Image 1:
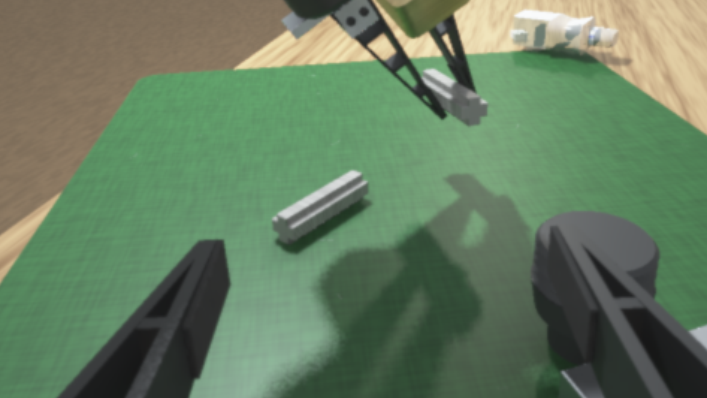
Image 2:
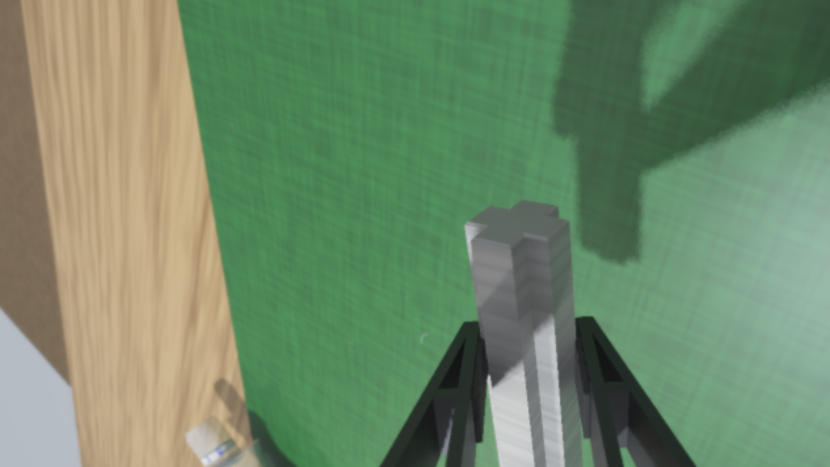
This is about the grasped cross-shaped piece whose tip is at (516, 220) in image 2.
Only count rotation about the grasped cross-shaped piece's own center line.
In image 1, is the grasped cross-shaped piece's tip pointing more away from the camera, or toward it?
toward
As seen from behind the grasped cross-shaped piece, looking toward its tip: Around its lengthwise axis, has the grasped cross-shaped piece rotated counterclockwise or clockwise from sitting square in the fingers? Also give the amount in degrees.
counterclockwise, 31°
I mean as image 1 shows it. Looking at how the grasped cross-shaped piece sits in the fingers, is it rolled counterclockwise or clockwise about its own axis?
clockwise
